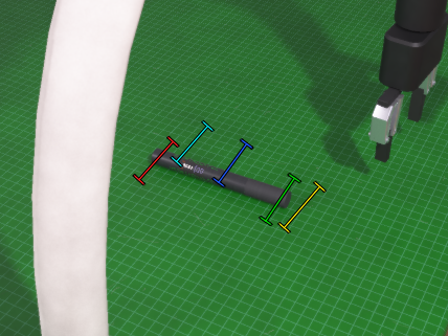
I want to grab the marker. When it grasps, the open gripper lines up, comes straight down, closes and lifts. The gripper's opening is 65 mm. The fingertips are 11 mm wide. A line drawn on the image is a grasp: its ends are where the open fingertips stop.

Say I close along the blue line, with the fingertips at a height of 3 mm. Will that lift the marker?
No.
